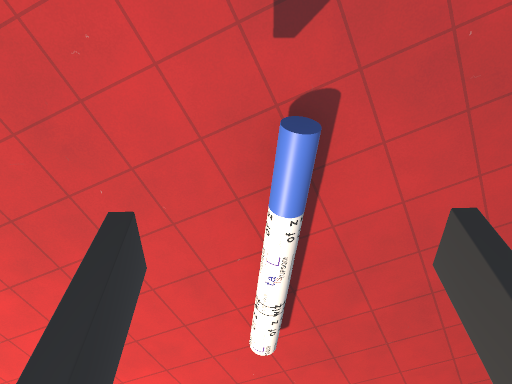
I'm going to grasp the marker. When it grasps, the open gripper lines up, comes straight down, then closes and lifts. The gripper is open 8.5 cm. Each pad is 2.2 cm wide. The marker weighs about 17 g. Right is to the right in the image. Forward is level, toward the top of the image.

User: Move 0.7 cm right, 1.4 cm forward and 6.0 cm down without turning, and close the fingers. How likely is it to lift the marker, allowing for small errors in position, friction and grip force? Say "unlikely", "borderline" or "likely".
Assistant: likely
